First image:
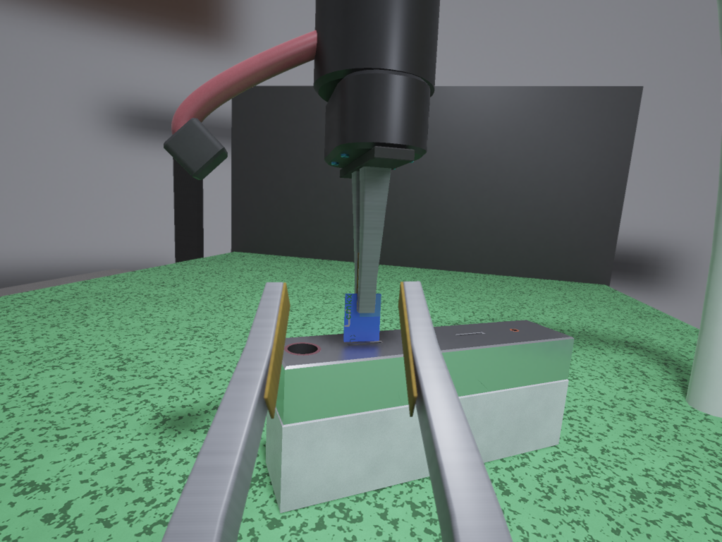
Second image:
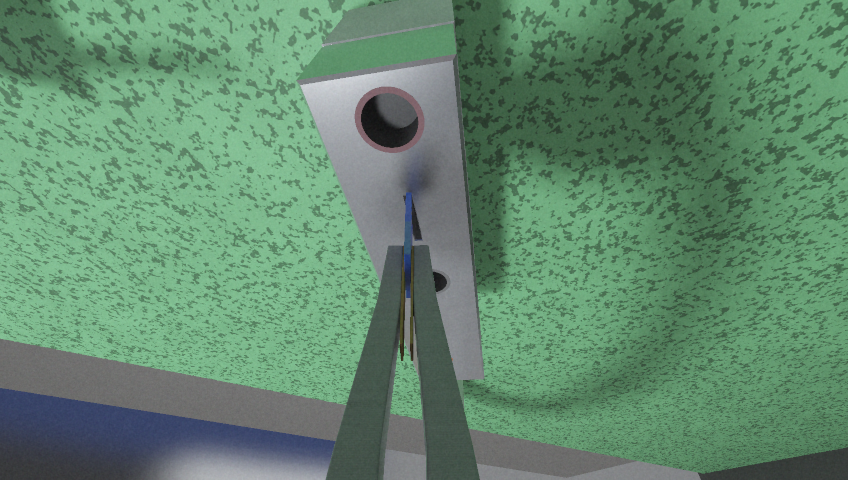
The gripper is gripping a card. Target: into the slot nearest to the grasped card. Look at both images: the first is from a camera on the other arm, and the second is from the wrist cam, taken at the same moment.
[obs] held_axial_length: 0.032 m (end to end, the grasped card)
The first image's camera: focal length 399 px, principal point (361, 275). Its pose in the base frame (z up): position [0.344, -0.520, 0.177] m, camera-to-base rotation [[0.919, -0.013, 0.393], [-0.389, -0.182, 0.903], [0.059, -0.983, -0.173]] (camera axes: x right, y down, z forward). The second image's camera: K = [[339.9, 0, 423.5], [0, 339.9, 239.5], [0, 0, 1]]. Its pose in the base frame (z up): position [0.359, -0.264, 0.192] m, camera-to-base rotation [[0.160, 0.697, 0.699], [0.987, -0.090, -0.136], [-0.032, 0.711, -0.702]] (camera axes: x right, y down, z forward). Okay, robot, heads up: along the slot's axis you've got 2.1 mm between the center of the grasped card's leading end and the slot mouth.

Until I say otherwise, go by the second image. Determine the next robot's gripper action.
Swing the card's tail end 3° to the left, pivoting on its leading end. Roll it 10° anticlockwise, as seen from its tail end. Shift the card 1.8 mm to the right and 3.4 mm further from the camera. Then push it straight in.
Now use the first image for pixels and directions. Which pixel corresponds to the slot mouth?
(365, 343)
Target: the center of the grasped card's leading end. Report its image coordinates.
(361, 341)
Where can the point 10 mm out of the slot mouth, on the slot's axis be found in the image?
(366, 328)
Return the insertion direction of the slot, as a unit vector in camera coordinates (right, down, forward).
[-0.06, 0.98, 0.17]
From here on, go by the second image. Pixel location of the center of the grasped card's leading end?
(409, 216)
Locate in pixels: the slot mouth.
(413, 219)
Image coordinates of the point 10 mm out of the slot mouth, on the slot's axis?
(412, 236)
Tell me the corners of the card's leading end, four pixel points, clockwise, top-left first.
(405, 192), (411, 192), (412, 237), (407, 237)
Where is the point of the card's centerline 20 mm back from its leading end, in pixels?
(408, 252)
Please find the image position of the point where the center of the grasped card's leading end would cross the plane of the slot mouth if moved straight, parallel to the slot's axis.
(409, 212)
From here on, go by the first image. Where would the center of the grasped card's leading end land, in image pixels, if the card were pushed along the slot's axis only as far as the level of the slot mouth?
(361, 344)
